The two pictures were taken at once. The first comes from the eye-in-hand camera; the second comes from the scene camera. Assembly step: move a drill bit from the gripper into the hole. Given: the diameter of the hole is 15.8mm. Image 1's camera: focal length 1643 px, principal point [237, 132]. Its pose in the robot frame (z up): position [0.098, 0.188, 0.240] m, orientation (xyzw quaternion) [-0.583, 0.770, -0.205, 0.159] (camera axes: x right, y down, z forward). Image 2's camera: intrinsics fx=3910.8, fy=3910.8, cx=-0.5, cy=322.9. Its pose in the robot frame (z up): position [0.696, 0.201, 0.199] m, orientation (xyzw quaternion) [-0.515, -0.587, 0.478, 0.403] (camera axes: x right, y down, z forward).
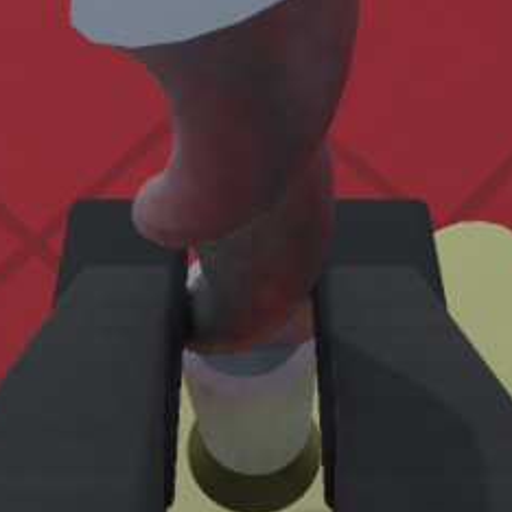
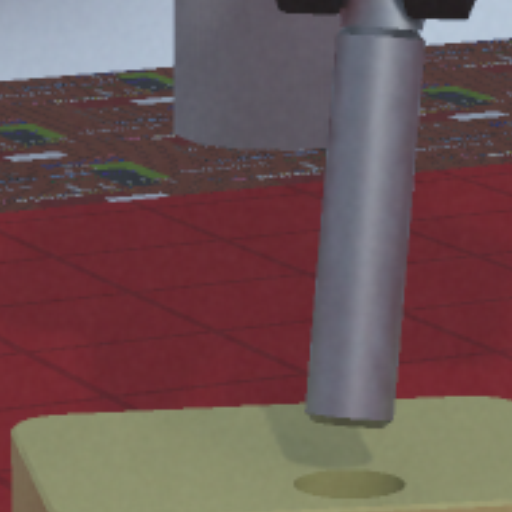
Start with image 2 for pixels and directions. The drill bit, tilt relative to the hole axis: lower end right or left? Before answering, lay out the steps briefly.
Lower end at [348, 424]
50 mm back along its center line: [378, 70]
If it were straight, that would be at [348, 73]
The difference has a component of 29.8 px right
At about 7.21 px/mm, that's 29.8 / 7.21 = 4.1 mm
Its rear end leans asin(4.1 / 50) = 5° that way, so its lower end points left
=> Left
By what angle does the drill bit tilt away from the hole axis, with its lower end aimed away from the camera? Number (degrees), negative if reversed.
-11
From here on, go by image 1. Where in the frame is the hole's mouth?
[254, 449]
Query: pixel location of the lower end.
[255, 420]
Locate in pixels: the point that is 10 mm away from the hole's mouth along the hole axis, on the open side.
[254, 419]
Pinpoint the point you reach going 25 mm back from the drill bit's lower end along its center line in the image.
[251, 381]
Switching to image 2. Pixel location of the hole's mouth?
[349, 484]
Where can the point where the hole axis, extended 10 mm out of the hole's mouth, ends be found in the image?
[349, 415]
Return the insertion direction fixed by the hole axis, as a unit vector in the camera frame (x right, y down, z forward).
[0.02, 0.98, 0.22]
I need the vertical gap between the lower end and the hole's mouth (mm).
8.8
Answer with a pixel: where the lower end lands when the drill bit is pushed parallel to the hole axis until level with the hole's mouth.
[348, 484]
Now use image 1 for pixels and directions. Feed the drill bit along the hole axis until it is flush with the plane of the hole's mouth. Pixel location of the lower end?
[254, 446]
